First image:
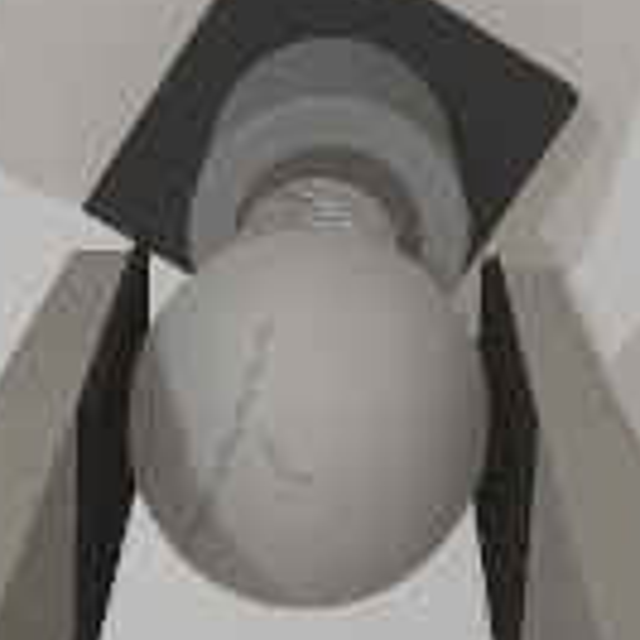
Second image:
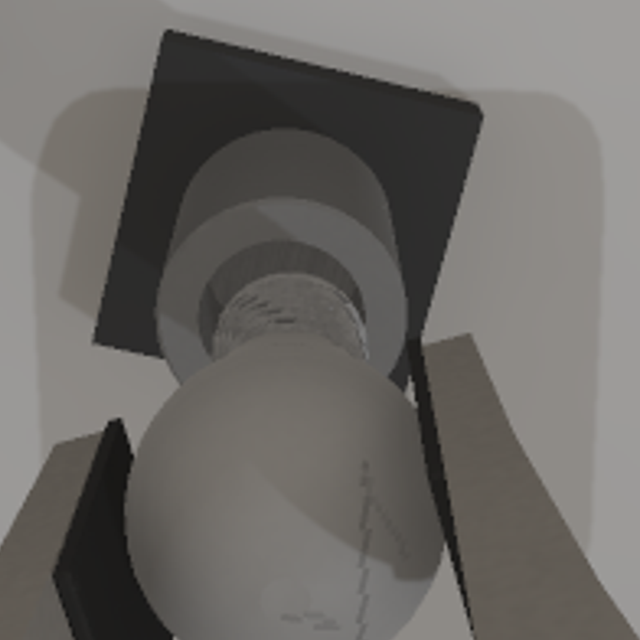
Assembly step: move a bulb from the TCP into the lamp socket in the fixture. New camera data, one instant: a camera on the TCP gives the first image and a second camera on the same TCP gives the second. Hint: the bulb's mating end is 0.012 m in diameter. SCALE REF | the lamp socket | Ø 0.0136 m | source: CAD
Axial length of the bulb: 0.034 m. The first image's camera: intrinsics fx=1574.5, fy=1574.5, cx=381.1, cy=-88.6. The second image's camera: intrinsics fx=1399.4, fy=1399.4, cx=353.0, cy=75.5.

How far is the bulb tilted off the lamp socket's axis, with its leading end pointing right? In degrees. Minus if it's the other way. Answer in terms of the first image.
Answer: 0
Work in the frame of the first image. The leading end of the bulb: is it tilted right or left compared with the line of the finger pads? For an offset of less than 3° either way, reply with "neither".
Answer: neither
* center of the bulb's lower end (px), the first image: (317, 256)
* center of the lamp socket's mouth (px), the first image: (329, 236)
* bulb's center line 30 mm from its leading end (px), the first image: (306, 458)
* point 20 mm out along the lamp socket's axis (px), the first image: (325, 346)
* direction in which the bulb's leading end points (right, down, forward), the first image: [-0.02, -0.13, 0.99]
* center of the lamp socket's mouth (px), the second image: (281, 319)
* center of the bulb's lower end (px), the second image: (290, 339)
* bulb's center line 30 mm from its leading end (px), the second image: (286, 555)
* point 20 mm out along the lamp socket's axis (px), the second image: (277, 437)
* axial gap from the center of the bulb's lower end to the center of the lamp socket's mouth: 4 mm
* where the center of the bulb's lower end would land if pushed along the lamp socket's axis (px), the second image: (290, 317)
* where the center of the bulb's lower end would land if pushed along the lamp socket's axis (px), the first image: (318, 235)
